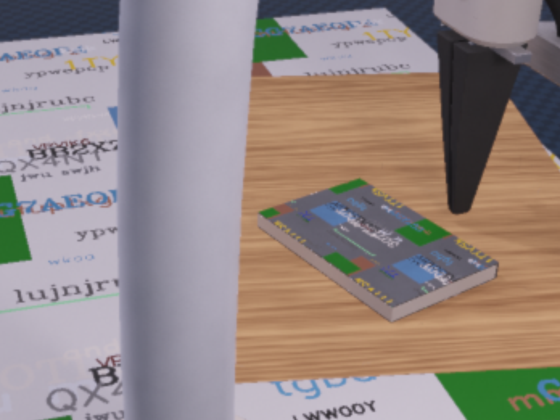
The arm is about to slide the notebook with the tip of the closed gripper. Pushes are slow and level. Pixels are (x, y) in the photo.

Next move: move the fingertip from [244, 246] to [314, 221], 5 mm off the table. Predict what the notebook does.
It slides, and turns clockwise by about 20° (seen from above).

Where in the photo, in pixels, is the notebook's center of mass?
[373, 244]
